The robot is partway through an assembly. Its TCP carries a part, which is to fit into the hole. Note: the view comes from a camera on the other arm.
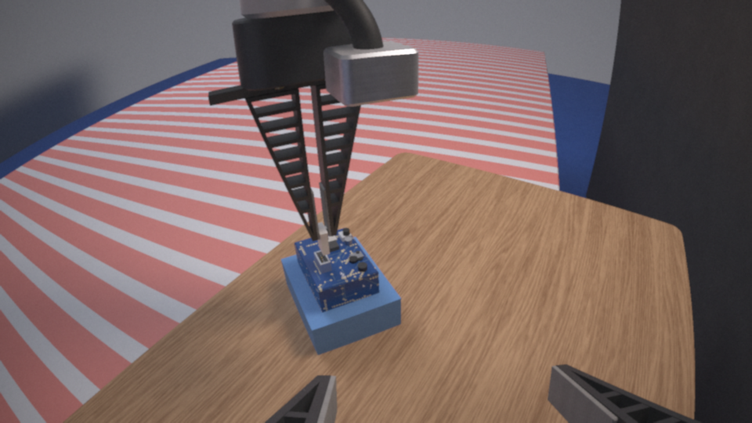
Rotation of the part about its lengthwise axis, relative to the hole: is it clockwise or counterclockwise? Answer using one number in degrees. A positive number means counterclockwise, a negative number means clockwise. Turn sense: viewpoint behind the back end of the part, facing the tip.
-3

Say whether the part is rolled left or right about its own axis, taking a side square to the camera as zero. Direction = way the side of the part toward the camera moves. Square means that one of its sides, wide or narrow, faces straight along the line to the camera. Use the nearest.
Right

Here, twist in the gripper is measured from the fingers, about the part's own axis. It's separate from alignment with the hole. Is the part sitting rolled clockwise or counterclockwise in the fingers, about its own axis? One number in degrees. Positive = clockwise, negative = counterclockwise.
0

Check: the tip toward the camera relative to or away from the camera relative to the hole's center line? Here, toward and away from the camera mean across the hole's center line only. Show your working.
Tip at (324, 249), hole at (322, 256)
Gap along the axis ≈ 7.8 mm
Pushed straight in, it lands at (325, 258)
Its miss has a component of 1.6 px toward the camera
Scale that way ≈ 0.83 px/mm
Offset = 1.6 / 0.83 = 1.9 mm
Final answer: Toward

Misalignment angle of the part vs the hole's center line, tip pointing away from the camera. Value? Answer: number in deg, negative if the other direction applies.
0

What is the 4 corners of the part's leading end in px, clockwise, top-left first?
(318, 245), (324, 244), (329, 254), (323, 255)

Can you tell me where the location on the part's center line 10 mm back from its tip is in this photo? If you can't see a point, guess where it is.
(322, 239)

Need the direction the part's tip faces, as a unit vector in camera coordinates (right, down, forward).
[0.02, 0.83, 0.56]

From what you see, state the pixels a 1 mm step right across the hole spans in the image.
1.3

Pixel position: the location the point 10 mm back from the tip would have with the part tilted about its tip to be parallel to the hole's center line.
(322, 239)
